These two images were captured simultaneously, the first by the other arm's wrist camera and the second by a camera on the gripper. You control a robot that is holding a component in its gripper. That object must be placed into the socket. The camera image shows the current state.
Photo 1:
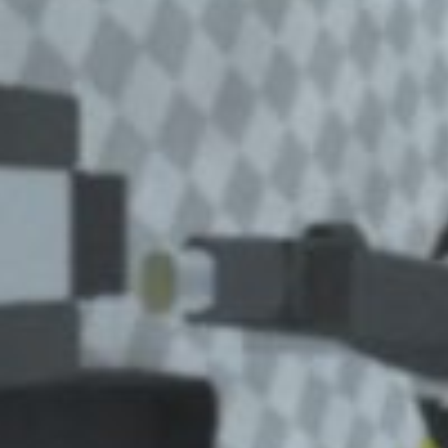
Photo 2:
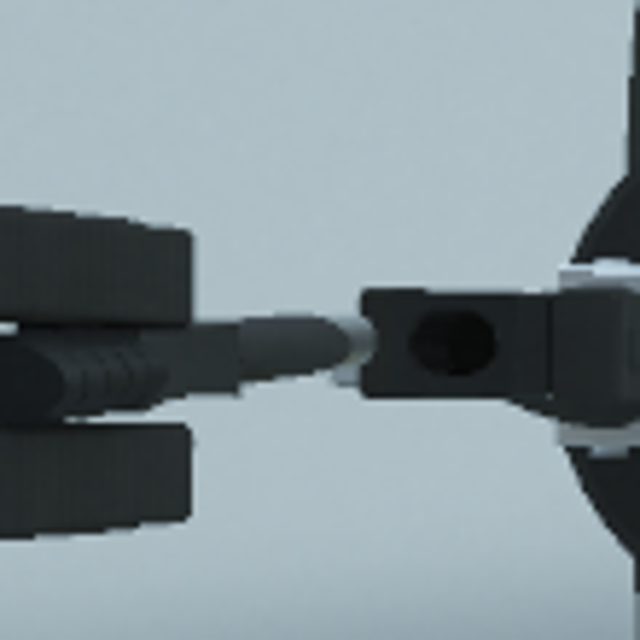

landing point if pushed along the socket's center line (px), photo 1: [86, 285]
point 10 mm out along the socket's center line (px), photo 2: [402, 341]
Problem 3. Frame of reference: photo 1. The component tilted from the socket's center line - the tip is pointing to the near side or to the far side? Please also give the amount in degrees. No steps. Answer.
near side, 5 deg
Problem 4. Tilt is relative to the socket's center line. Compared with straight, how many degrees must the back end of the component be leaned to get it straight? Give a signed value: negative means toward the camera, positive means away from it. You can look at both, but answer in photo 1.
-5°
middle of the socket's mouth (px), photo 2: [452, 343]
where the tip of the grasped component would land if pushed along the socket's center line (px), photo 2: [402, 342]
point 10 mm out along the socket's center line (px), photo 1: [149, 235]
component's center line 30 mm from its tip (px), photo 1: [291, 275]
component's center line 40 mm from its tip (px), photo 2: [53, 374]
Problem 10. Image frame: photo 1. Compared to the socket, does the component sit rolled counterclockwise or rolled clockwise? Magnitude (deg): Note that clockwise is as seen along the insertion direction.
0 deg
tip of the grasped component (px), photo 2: [340, 339]
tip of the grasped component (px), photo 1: [158, 282]
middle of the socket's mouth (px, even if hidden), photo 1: [86, 235]
